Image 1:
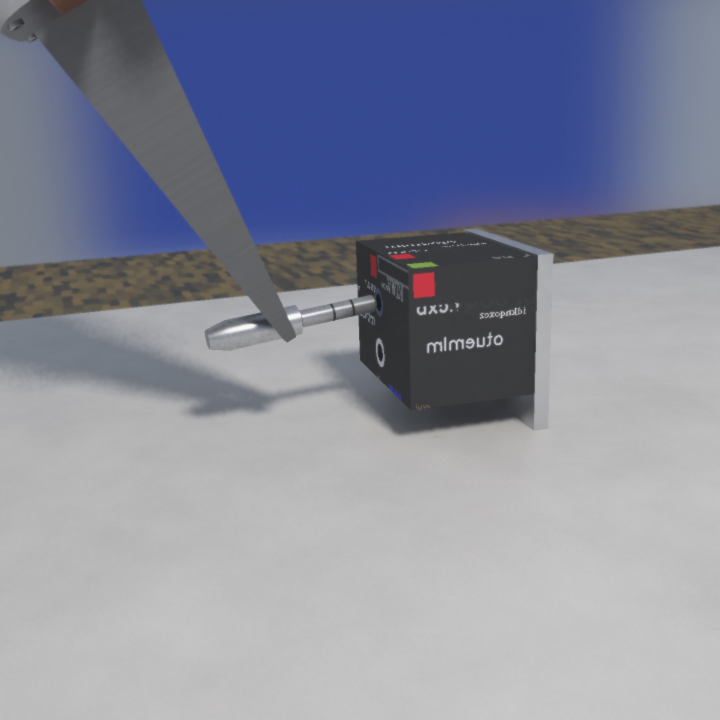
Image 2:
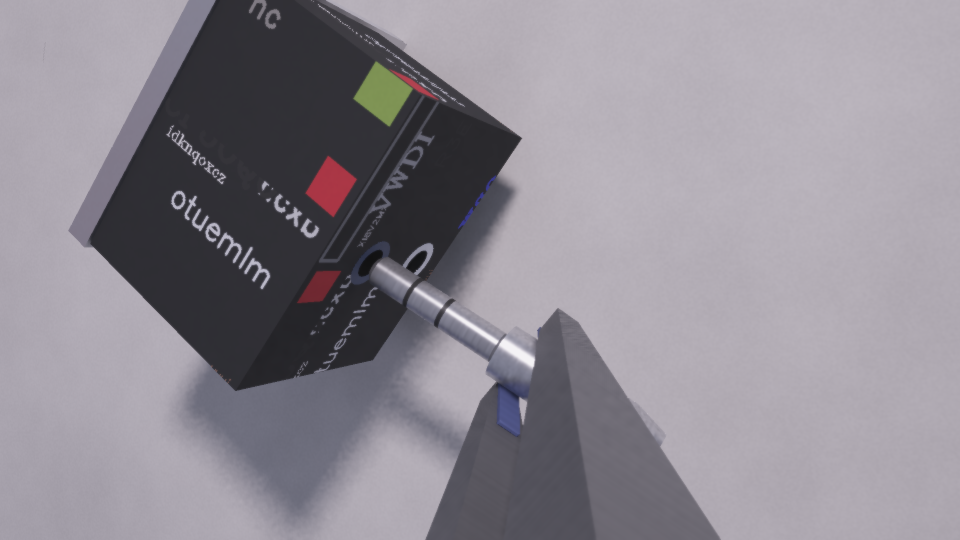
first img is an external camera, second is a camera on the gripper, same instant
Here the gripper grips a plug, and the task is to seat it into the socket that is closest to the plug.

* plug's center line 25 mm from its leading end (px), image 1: [310, 316]
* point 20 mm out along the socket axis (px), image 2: [443, 326]
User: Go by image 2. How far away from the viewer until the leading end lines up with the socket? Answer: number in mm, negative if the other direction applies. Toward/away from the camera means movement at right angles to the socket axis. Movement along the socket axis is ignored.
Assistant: 0
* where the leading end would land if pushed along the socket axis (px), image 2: [370, 263]
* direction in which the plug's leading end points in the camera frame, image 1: [0.92, -0.22, 0.31]
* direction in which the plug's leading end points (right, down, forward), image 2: [-0.82, -0.52, 0.24]
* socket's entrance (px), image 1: [378, 302]
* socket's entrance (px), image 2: [370, 263]
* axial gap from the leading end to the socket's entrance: 2 mm
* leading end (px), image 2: [375, 268]
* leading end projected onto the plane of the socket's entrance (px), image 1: [378, 302]
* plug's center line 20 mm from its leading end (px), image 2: [458, 322]
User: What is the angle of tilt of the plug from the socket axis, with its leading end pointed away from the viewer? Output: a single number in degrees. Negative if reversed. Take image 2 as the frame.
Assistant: -3.0
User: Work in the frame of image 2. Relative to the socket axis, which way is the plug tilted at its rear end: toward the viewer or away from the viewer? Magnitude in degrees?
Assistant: 3.0° away
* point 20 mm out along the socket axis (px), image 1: [326, 307]
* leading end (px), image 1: [374, 302]
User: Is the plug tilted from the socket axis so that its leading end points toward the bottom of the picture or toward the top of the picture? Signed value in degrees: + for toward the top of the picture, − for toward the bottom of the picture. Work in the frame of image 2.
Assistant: -7.2
